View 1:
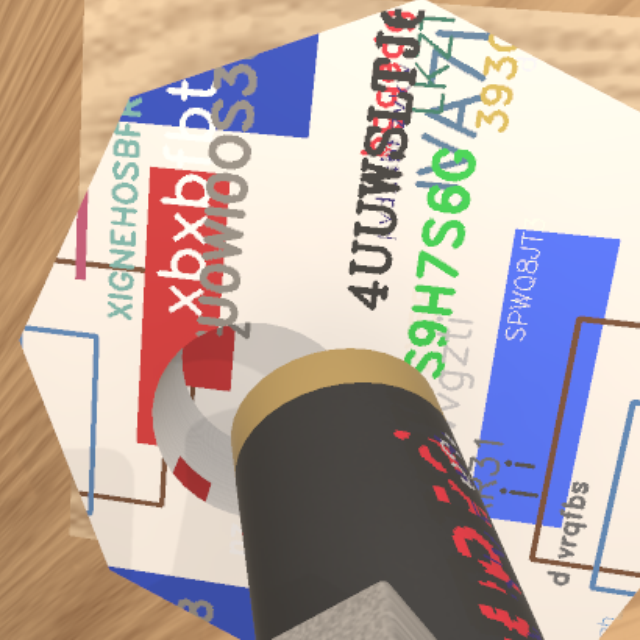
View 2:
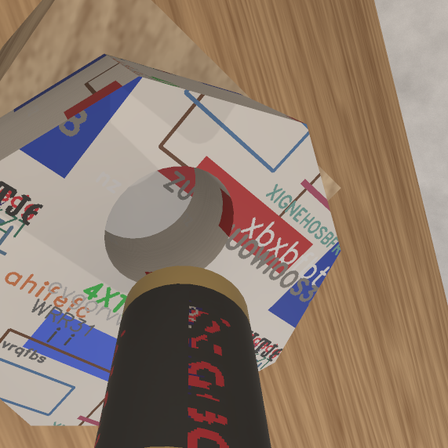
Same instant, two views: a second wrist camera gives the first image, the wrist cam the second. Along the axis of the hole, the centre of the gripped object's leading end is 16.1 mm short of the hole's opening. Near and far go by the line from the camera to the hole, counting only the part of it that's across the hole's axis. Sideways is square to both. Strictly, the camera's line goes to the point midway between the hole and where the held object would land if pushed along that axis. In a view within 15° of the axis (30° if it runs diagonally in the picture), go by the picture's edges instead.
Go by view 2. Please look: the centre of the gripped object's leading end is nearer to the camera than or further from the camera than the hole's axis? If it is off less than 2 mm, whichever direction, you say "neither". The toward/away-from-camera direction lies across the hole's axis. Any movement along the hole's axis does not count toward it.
further
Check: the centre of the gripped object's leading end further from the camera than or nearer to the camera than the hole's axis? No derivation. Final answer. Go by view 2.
further
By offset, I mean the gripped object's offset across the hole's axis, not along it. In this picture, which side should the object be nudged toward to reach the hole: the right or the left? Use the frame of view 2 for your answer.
It should be nudged toward the right.
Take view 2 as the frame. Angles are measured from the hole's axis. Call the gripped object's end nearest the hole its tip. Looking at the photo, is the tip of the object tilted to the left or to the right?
To the right.
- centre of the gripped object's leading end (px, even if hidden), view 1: (332, 421)
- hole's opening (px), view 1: (256, 423)
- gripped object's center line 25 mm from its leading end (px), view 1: (369, 553)
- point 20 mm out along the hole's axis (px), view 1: (242, 478)
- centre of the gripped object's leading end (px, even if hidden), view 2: (184, 311)
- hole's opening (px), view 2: (170, 229)
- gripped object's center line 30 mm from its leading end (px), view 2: (182, 404)
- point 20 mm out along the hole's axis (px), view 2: (198, 269)
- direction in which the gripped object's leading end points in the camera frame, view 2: [0.17, -0.48, 0.86]
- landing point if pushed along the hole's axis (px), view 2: (164, 277)
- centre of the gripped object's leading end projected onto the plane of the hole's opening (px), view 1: (334, 382)
